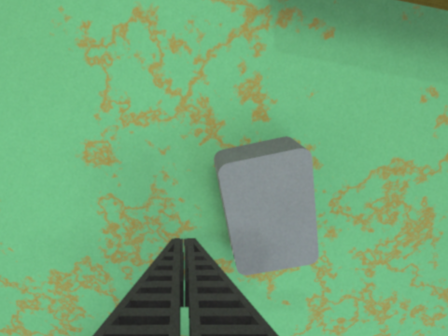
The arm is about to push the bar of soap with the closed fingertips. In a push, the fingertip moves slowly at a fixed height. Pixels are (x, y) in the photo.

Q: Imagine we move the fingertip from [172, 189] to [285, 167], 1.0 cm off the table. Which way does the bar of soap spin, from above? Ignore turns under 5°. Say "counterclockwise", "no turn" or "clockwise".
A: clockwise
